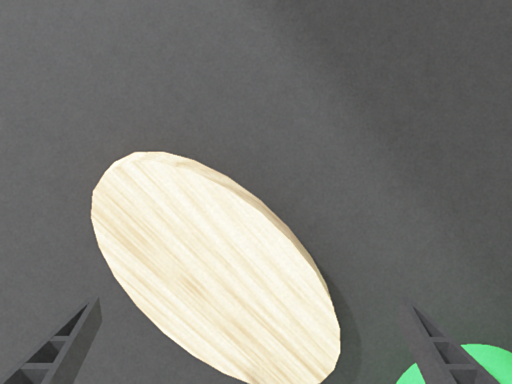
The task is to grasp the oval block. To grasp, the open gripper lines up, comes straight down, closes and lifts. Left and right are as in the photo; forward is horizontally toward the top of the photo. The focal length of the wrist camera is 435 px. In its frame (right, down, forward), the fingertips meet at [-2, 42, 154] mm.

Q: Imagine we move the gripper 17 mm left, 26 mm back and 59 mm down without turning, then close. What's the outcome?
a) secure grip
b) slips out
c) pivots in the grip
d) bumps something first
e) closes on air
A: d

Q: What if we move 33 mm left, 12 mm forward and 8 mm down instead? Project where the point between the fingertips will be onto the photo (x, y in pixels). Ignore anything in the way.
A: [158, 269]
